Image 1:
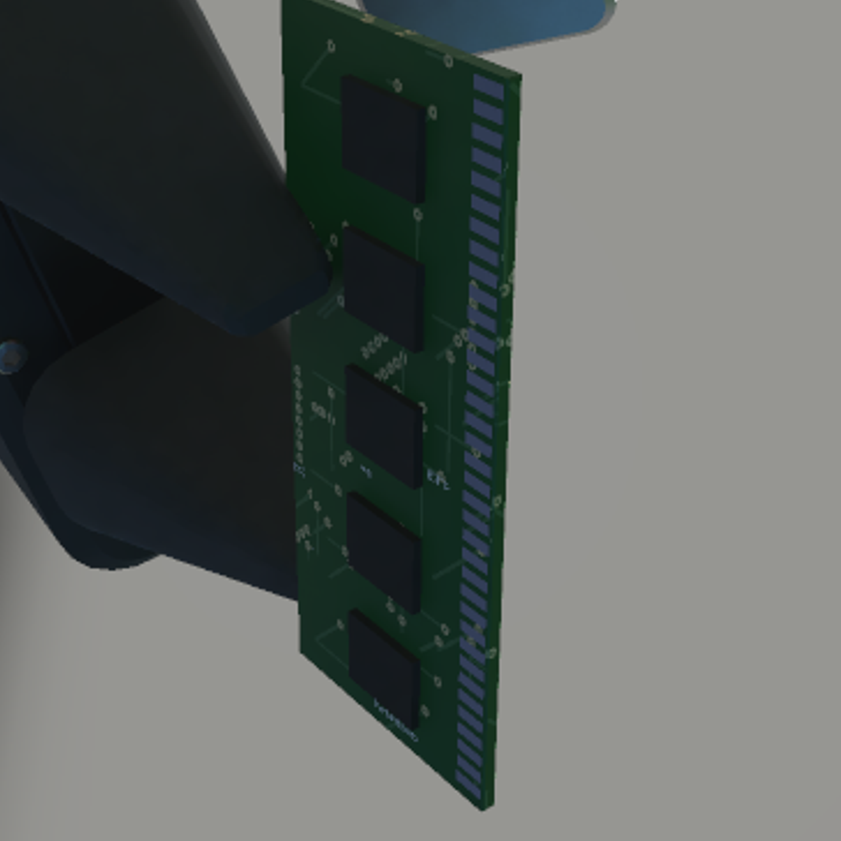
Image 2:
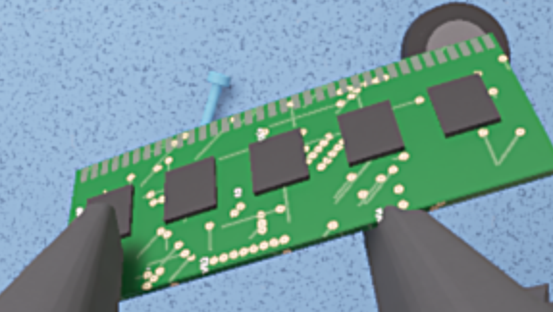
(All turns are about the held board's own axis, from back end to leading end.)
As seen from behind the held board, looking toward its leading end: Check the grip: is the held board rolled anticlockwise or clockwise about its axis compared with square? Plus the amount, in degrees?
18.5° anticlockwise
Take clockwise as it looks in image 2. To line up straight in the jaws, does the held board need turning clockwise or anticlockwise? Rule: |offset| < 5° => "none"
clockwise
